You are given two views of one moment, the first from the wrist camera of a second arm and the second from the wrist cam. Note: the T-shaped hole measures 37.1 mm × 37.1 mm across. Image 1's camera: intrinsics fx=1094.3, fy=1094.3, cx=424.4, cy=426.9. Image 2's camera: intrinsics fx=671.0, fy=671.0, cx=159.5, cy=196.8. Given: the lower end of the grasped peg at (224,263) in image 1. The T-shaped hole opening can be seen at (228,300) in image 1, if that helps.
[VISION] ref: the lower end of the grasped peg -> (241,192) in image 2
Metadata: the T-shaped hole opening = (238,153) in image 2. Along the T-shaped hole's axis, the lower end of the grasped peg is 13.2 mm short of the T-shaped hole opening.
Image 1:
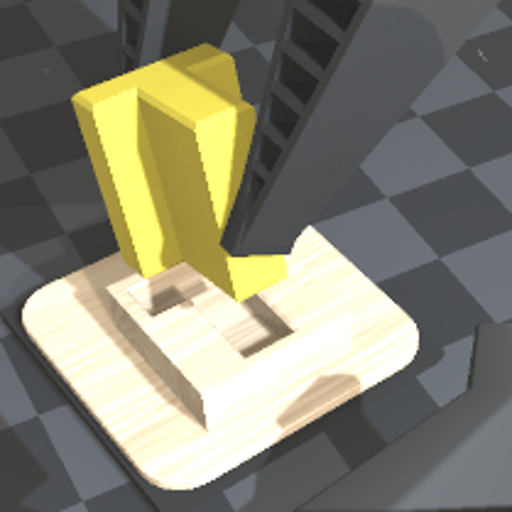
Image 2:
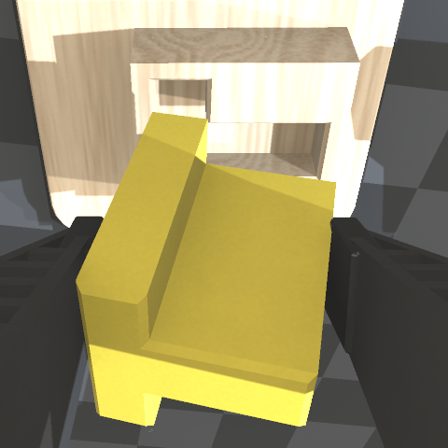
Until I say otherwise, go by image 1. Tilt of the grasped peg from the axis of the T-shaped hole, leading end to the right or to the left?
Right
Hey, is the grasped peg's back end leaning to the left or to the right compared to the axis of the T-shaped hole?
Left
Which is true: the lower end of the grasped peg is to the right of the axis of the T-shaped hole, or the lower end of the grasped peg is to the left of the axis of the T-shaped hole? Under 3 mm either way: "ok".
ok
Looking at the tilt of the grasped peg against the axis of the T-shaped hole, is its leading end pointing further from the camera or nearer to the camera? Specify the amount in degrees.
Nearer, 11°
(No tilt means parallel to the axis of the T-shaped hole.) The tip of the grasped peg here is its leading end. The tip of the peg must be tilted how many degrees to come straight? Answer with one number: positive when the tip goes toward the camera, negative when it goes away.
-11°
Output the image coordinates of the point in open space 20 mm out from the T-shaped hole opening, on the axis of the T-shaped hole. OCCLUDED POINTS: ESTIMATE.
(222,243)
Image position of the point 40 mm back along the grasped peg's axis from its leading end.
(187,117)
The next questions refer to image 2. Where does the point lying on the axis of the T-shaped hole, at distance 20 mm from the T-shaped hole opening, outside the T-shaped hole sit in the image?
(243,214)
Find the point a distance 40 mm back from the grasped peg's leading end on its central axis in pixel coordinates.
(202,347)
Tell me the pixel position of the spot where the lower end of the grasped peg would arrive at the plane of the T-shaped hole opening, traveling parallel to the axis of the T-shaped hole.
(237,153)
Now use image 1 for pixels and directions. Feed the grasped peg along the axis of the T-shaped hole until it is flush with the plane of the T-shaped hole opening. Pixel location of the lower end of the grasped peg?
(228,300)
